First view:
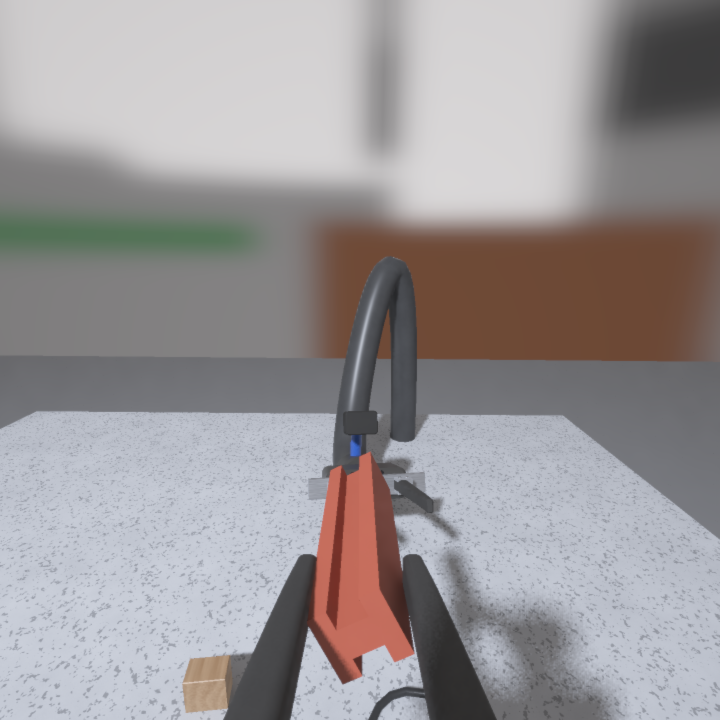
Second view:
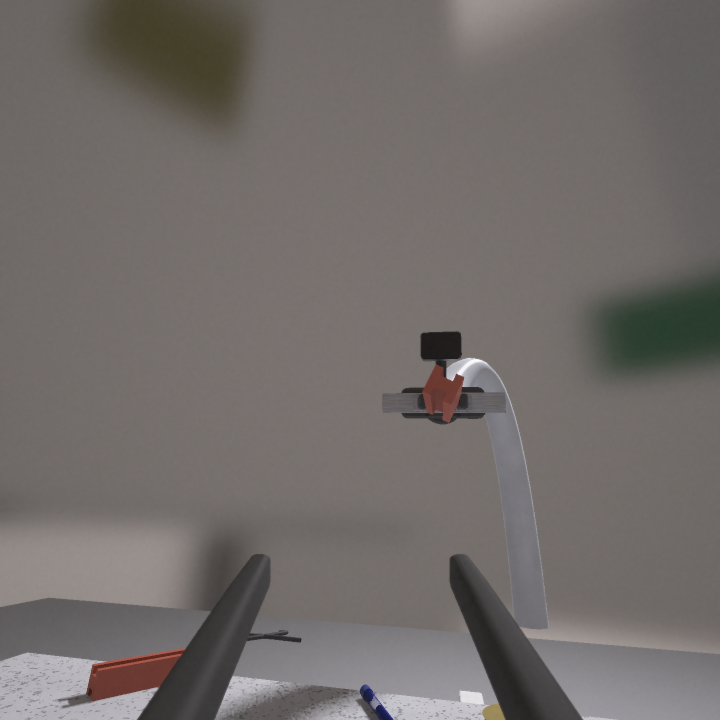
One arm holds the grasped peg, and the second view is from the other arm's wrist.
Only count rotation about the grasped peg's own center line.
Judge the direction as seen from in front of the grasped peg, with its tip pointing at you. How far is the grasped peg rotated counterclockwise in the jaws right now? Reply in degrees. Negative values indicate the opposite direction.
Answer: -26
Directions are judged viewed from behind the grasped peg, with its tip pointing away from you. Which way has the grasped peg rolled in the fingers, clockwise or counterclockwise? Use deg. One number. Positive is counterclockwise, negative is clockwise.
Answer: 26
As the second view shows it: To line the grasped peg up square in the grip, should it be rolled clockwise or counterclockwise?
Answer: Counterclockwise
